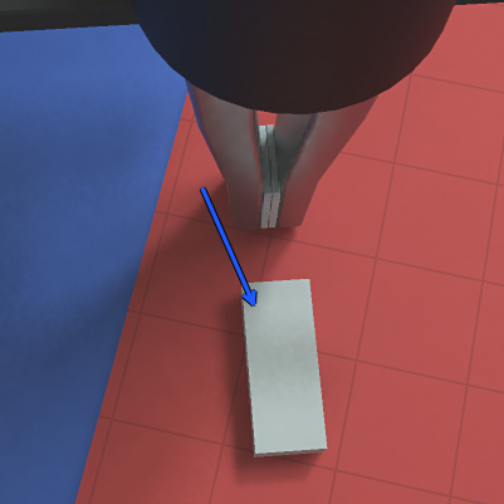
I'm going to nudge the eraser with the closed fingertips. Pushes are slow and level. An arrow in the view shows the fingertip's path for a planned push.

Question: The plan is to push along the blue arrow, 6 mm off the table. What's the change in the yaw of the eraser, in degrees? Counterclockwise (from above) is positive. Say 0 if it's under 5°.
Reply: 0
